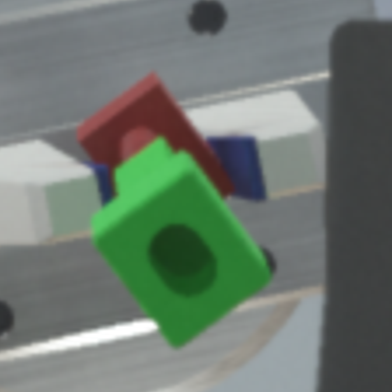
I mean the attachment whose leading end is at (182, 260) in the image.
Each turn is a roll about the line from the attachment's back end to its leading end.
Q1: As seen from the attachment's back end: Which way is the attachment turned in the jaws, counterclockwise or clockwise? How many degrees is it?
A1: clockwise, 25.8°
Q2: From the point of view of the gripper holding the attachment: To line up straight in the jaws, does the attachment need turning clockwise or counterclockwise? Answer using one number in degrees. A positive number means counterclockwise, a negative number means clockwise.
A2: 25.8
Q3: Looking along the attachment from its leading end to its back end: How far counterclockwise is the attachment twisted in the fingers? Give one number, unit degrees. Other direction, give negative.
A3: 25.8
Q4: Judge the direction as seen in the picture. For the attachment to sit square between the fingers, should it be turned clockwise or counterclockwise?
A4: clockwise
